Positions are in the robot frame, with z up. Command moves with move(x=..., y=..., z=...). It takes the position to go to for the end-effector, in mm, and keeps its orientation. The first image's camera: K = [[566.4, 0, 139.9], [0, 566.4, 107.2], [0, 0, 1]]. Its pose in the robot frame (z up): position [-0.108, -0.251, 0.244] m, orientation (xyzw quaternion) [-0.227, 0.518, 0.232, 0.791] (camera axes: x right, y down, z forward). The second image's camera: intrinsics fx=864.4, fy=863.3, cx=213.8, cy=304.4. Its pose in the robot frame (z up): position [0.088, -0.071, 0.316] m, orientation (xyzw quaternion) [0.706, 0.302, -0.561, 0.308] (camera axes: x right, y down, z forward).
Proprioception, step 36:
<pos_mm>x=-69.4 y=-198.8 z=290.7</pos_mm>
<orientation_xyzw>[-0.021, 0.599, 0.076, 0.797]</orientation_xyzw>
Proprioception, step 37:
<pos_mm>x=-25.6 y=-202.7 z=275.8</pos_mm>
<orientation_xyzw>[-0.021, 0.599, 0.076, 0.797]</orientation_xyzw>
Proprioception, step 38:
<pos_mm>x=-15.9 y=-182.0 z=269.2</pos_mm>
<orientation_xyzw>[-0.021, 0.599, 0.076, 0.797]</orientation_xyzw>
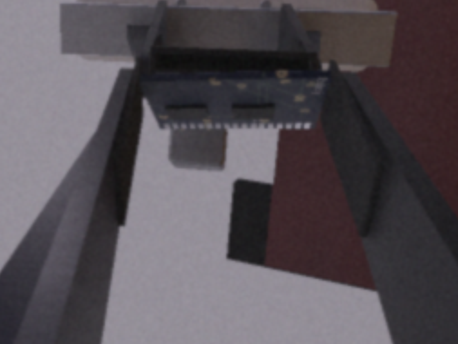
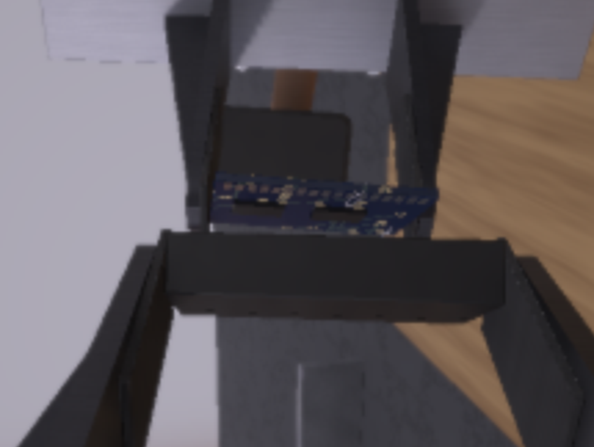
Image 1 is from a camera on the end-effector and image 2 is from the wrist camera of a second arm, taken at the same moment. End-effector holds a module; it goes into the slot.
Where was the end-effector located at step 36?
x=-69.4 y=-198.8 z=290.7
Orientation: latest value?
[-0.021, 0.599, 0.076, 0.797]
